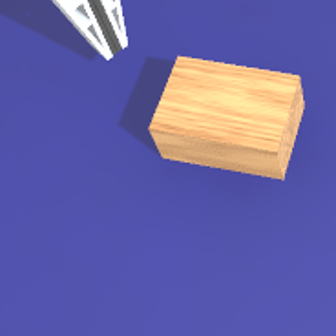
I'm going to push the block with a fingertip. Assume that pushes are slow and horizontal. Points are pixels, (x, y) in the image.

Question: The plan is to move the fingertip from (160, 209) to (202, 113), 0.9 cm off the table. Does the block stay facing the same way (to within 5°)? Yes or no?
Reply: No

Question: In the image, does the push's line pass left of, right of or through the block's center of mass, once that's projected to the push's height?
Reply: Left of it

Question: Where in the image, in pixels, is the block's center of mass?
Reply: (230, 117)

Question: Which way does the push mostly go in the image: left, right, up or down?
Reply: up
